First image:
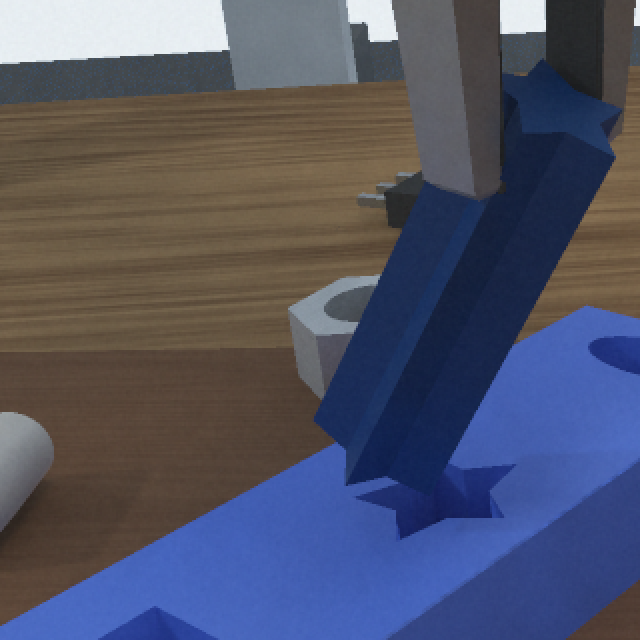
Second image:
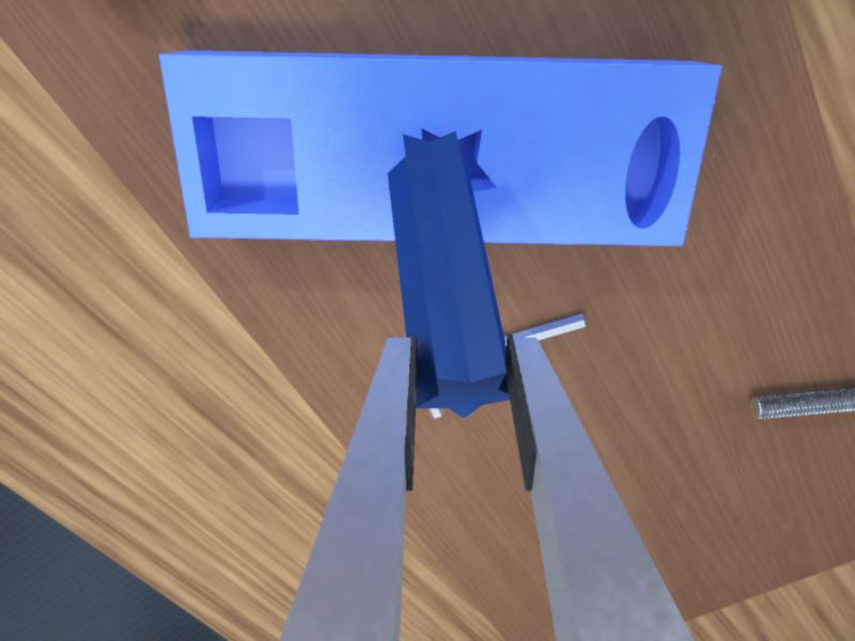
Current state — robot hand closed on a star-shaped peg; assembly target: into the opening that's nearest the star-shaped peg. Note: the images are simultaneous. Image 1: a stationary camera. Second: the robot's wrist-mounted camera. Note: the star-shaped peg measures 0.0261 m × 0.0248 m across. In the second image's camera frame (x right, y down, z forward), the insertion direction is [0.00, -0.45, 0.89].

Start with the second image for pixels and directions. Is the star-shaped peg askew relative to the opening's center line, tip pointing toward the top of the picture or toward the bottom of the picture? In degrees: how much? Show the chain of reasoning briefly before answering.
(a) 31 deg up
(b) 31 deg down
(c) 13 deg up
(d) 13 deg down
Tip at (428, 160)
50 mm back along its center line: (450, 289)
If it were straight, that would be at (427, 203)
The difference has a component of 96.2 px toward the bottom of the picture
At about 3.71 px/mm, that's 96.2 / 3.71 = 25.9 mm
Its back end leans asin(25.9 / 50) = 31° that way, so its tip points toward the top of the picture
Answer: a
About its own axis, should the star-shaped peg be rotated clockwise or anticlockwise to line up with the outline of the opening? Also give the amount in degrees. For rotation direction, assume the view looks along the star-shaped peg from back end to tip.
Clockwise, 1 deg
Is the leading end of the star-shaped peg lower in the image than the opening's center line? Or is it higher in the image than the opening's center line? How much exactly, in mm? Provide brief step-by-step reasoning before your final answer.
Tip at (428, 160), opening at (450, 171)
Gap along the axis ≈ 12.3 mm
Pushed straight in, it lands at (428, 152)
Its miss has a component of 18.2 px toward the top of the picture
Scale that way ≈ 3.03 px/mm
Offset = 18.2 / 3.03 = 6.0 mm
Answer: Higher, 6.0 mm
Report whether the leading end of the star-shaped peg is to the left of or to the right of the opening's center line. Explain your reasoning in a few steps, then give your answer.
Tip at (428, 160), opening at (450, 171)
Gap along the axis ≈ 12.3 mm
Pushed straight in, it lands at (428, 152)
Its miss has a component of 22.0 px to the left
Scale that way ≈ 2.98 px/mm
Offset = 22.0 / 2.98 = 7.4 mm
Answer: Left
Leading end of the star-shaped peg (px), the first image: (382, 446)
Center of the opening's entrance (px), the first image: (440, 493)
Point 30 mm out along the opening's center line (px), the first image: (422, 353)
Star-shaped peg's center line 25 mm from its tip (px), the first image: (430, 353)
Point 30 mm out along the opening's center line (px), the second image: (453, 193)
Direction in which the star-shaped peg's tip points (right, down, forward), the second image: [-0.12, -0.85, 0.52]
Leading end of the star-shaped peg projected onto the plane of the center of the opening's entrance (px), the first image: (390, 502)
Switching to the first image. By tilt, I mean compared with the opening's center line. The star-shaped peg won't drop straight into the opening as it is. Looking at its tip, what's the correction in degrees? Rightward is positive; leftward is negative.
+25°
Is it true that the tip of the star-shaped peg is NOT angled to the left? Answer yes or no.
no
